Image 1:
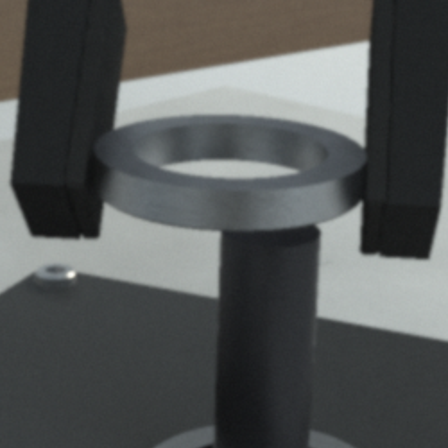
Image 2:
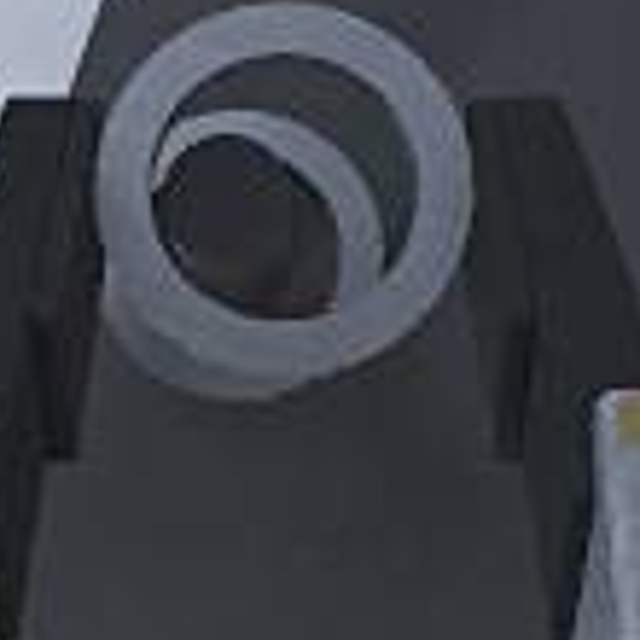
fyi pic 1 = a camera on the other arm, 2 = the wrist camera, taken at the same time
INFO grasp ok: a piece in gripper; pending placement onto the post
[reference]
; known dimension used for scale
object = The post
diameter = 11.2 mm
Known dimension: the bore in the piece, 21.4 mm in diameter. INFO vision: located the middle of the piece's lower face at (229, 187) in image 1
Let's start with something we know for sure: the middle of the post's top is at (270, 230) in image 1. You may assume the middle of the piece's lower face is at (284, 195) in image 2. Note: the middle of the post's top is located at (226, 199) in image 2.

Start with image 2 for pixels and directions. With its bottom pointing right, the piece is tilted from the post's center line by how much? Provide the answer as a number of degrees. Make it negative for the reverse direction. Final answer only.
0
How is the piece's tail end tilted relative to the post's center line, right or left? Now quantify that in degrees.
0 deg
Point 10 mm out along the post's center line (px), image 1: (274, 143)
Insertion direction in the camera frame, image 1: [-0.04, 0.94, 0.33]
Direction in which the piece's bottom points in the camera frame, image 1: [-0.04, 0.94, 0.33]
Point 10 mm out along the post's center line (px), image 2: (222, 176)
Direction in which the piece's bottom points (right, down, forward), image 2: [0.00, 0.22, 0.97]
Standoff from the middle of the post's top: 4.5 mm
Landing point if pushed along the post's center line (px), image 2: (284, 204)
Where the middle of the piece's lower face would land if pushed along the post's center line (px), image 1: (228, 226)
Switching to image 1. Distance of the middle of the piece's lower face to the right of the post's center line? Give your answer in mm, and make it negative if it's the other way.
-4.7
